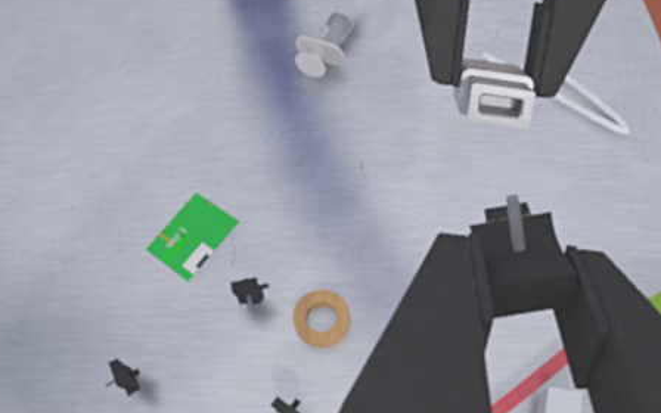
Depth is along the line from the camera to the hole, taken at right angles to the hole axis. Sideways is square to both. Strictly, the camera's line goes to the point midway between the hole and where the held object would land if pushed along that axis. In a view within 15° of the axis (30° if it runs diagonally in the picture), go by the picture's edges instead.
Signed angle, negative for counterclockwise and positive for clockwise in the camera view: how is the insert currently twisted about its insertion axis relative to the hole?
-18°
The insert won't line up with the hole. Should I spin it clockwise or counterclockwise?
Spin it 18° clockwise.
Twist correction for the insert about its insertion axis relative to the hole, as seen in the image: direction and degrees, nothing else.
clockwise 18°
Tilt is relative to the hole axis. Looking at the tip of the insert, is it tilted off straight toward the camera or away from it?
Toward
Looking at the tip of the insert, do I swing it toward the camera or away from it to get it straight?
Away
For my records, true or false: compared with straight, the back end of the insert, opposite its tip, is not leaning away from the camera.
False
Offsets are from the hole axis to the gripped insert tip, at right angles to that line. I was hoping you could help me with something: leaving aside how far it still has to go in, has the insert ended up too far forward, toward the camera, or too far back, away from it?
back
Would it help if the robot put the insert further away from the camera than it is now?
No
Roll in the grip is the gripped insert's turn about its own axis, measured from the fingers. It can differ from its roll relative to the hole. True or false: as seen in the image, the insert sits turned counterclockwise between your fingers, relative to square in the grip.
True
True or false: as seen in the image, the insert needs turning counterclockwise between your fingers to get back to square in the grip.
False
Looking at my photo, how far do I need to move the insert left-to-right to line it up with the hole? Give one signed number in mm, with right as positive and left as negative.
+8.1 mm
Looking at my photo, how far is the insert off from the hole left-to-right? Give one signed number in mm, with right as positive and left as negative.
-8.1 mm
